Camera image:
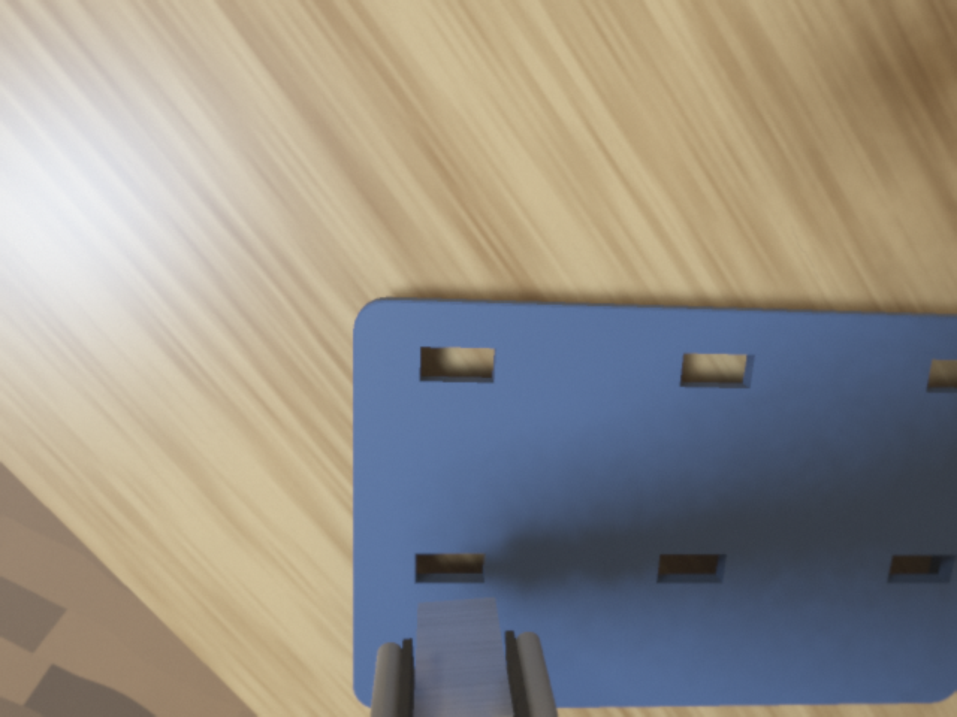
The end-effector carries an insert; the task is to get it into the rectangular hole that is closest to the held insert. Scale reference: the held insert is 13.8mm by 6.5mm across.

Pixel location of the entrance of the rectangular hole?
(450, 568)

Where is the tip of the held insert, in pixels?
(457, 614)

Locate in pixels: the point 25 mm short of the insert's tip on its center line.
(462, 706)

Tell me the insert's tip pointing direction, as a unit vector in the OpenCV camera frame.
[-0.06, -0.21, 0.98]

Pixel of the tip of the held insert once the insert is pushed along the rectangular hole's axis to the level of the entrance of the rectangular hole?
(454, 568)

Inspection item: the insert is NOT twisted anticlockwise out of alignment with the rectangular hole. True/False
False

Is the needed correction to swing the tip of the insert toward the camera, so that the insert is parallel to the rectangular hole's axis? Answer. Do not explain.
yes

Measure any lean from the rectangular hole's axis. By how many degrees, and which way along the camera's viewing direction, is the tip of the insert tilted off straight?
3° away from the camera

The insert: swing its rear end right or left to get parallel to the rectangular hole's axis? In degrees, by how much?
0 degrees
